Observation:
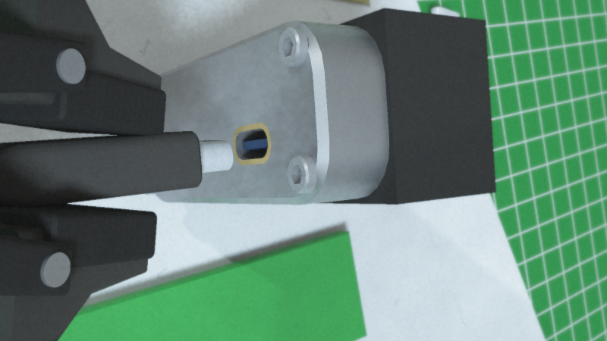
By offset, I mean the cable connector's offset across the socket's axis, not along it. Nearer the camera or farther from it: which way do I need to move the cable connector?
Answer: Farther from it.

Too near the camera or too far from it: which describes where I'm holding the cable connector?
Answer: Too near the camera.

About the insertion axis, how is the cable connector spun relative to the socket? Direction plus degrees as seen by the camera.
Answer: CW 4°

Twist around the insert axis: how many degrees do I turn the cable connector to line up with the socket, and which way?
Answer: 4°, counterclockwise

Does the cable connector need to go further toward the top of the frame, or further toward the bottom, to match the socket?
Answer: Further toward the top

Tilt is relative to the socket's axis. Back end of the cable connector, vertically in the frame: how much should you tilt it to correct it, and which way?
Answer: 2°, up

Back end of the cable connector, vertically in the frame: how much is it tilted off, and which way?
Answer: 2°, down
